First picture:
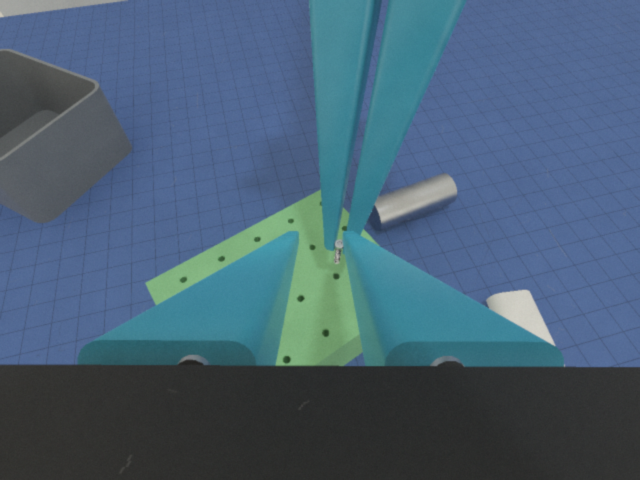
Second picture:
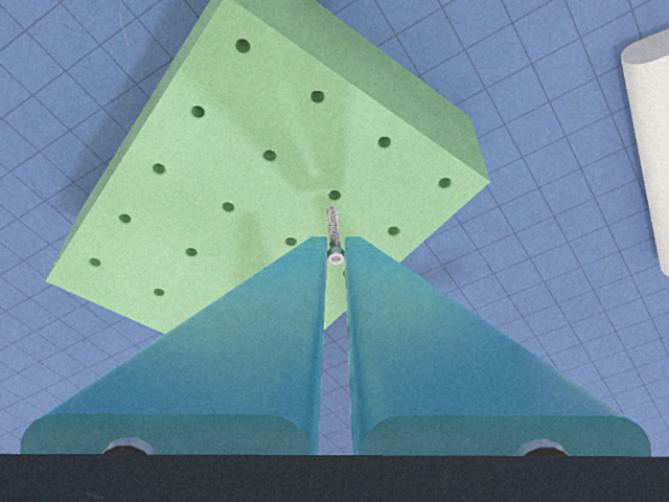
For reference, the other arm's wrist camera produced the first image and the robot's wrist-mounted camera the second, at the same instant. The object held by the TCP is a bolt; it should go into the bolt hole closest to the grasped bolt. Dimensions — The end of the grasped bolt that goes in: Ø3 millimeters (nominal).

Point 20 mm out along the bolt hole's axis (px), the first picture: (337, 256)
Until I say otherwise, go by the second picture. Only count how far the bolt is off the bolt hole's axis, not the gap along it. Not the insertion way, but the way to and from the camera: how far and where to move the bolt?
2.9 mm farther from the camera
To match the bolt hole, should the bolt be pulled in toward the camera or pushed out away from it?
Pushed out
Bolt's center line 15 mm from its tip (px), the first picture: (338, 247)
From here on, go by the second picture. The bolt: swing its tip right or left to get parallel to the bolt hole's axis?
Right
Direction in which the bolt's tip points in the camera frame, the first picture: [-0.03, 0.50, 0.87]
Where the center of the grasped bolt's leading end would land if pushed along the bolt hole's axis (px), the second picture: (331, 188)
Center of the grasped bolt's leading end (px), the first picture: (336, 261)
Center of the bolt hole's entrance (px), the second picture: (334, 196)
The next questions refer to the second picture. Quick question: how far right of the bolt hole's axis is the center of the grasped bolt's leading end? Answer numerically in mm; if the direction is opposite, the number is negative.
-0.8
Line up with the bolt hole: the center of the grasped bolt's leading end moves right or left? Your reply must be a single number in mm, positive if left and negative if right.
-0.8
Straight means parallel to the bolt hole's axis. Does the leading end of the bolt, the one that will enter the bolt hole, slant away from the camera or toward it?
toward
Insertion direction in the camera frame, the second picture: [0.00, -0.67, 0.75]
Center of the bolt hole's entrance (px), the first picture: (336, 275)
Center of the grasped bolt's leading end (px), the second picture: (331, 209)
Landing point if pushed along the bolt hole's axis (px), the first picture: (336, 271)
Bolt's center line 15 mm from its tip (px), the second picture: (335, 246)
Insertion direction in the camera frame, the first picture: [0.01, 0.56, 0.83]
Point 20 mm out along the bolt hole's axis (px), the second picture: (334, 239)
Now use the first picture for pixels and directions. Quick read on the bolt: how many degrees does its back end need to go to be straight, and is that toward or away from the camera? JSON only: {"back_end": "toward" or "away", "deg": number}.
{"back_end": "away", "deg": 4}
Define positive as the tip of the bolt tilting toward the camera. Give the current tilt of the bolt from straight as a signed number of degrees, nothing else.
-4
